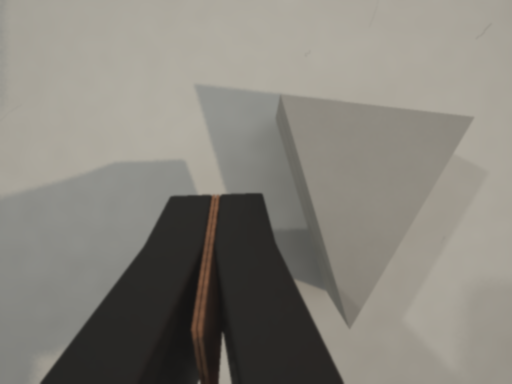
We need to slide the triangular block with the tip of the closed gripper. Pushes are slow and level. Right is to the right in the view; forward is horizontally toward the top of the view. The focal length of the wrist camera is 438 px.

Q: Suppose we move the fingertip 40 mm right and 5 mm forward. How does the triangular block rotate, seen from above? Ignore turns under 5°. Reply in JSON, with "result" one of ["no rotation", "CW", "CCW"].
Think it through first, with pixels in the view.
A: The push goes from (220, 238) to (393, 215).
In the view, it goes mostly right.
The center of mass is at (351, 181). Projected to the push's height, it's at (360, 180).
The push's line passes below the center of mass.
Pushing right, below the center of mass, turns it counterclockwise.
Answer: {"result": "CCW"}

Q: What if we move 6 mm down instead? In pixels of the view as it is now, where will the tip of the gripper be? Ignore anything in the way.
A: (222, 237)
